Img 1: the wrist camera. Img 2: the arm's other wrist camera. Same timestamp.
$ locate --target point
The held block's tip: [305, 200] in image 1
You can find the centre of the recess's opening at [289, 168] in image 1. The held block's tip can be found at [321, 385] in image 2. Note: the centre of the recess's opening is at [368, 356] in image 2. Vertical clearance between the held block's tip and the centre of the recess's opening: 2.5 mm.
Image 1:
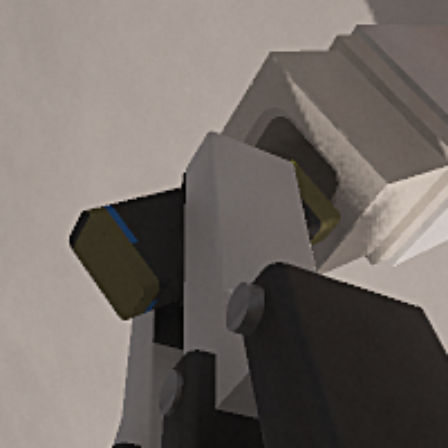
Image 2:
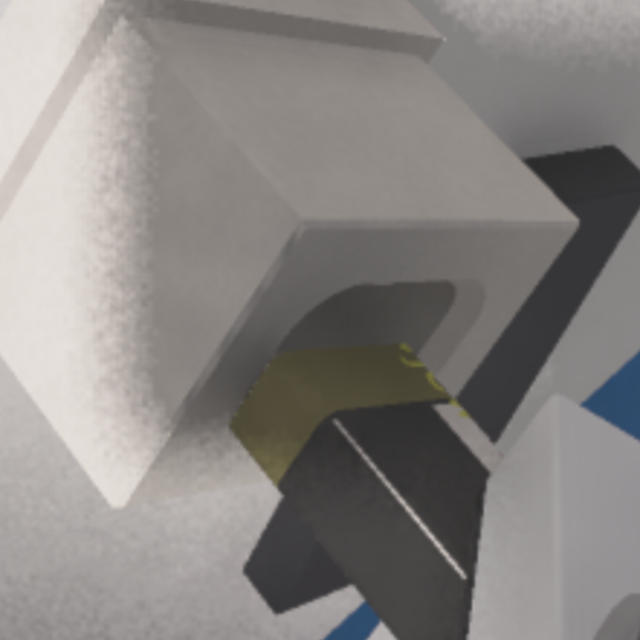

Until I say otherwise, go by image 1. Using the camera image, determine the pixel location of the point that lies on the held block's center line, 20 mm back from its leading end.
[228, 225]
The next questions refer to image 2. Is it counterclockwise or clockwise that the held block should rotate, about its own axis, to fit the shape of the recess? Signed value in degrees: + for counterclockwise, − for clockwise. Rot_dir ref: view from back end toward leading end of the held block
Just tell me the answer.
1
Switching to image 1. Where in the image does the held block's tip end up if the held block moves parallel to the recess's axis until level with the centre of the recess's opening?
[314, 198]
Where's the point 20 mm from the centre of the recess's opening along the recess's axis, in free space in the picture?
[212, 185]
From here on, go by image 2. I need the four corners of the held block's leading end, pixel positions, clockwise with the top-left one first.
[276, 350], [413, 342], [361, 416], [221, 433]
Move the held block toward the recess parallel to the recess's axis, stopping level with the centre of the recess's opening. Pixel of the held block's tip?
[301, 361]
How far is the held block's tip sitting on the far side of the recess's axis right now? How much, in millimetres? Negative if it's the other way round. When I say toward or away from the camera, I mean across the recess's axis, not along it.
-6
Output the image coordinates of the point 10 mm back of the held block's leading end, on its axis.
[407, 487]
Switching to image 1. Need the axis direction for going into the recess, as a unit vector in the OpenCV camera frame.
[0.64, -0.20, 0.75]
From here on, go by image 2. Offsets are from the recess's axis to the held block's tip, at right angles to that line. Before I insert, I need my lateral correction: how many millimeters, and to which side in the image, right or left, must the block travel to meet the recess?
4 mm, right
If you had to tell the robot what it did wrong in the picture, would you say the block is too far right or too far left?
I'd say it's too far left.
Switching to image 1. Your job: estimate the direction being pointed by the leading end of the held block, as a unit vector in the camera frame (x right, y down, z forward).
[0.63, -0.22, 0.74]
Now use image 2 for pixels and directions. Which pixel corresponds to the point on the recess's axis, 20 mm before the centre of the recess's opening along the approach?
[538, 554]
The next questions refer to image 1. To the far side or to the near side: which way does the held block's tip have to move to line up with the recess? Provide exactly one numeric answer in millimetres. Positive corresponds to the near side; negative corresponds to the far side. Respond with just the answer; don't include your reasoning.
-4
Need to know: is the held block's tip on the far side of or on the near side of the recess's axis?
Near side
